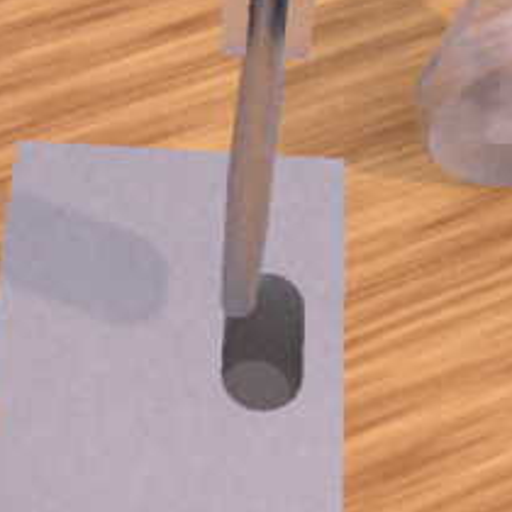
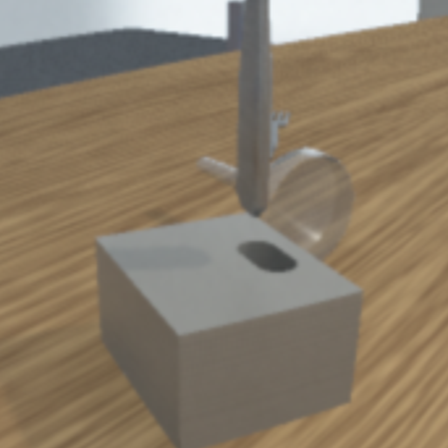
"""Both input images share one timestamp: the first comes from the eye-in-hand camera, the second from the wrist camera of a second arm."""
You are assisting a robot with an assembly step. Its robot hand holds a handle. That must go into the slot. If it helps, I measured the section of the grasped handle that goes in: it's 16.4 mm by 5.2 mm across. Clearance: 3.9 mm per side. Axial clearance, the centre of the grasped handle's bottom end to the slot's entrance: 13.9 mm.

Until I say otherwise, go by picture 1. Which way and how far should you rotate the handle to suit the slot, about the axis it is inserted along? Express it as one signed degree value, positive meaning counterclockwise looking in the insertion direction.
+6°
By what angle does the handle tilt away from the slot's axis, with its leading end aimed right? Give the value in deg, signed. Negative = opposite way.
0
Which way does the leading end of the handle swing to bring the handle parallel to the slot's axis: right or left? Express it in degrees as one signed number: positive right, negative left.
0
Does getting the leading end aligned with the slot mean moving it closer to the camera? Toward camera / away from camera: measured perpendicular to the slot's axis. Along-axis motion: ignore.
yes
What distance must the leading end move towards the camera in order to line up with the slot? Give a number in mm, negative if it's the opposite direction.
+3.2
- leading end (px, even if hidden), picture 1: (242, 280)
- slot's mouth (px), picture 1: (263, 340)
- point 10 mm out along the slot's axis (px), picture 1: (266, 312)
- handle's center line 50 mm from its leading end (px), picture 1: (258, 92)
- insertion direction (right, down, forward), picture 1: [-0.05, 0.50, 0.87]
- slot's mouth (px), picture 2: (266, 255)
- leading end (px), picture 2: (251, 211)
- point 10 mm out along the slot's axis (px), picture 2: (267, 225)
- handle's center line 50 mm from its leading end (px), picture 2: (256, 44)
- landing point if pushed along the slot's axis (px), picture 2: (249, 254)
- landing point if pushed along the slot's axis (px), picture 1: (239, 319)
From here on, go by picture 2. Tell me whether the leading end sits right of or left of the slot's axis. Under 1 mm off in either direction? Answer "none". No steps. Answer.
left
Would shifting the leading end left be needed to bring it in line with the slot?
no
